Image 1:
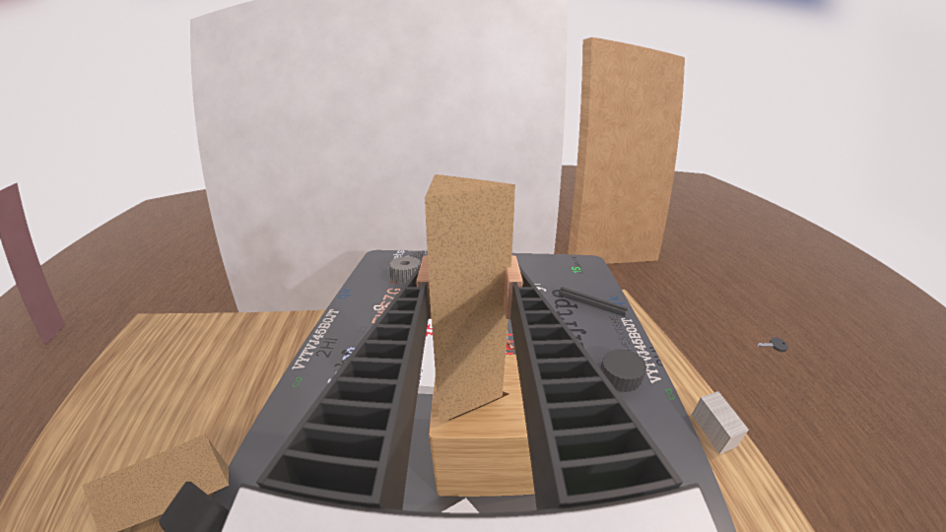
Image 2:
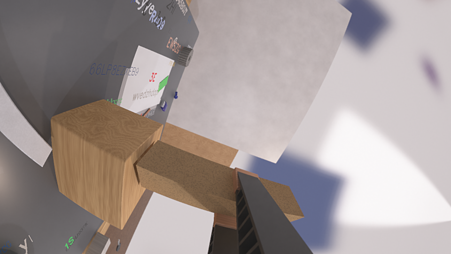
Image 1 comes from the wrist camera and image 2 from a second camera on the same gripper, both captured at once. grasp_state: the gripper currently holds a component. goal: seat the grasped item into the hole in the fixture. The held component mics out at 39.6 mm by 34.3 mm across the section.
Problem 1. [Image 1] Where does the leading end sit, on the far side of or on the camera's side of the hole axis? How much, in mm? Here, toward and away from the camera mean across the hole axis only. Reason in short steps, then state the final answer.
Image 1: leading end at (461, 396), hole at (470, 394)
Image 2: leading end at (145, 163), hole at (142, 163)
Let g be the gap along the axis, d the offset away from image 1's camera, and s the offset to the right in image 1
s ≈ -4.9 mm
In image 1 it looks -1.2 mm out along the axis: 0.69 g + 0.73 d + 0.01 s = -1.2
In image 2 it looks 2.0 mm out along the axis: 0.97 g + 0.19 d + 0.15 s = 2.0
Solving: g = 3.8 mm, d = -5.2 mm
Final answer: 5.2 mm to the camera's side
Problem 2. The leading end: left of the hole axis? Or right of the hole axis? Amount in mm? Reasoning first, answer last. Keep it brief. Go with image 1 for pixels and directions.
Leading end at (461, 396), hole at (470, 394)
Gap along the axis ≈ 3.9 mm
Pushed straight in, it lands at (461, 401)
Its miss has a component of 8.4 px left
Scale that way ≈ 1.73 px/mm
Offset = 8.4 / 1.73 = 4.9 mm
Final answer: 4.9 mm left
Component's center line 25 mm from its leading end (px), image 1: (461, 364)
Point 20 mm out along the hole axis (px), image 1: (470, 369)
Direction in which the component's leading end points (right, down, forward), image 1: [0.00, 0.90, 0.44]
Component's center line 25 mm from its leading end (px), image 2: (177, 177)
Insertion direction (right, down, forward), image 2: [-0.93, -0.36, -0.12]
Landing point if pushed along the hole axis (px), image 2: (140, 161)
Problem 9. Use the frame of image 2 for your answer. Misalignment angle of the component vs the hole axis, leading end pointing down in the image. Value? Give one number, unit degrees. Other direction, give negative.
0
